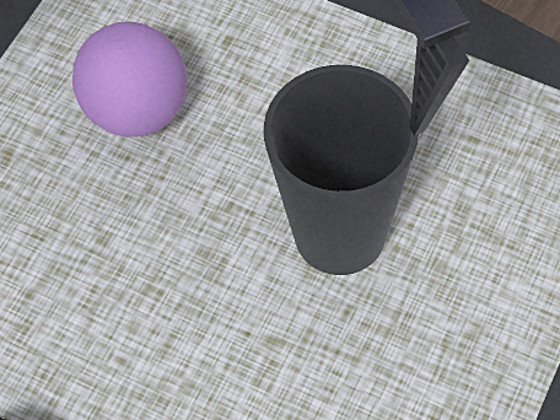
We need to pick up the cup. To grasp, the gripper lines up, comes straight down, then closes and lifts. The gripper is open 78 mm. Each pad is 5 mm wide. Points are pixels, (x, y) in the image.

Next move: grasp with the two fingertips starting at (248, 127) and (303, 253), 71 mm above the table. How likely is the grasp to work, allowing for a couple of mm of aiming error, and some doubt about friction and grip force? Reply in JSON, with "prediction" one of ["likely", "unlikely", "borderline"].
{"prediction": "unlikely"}
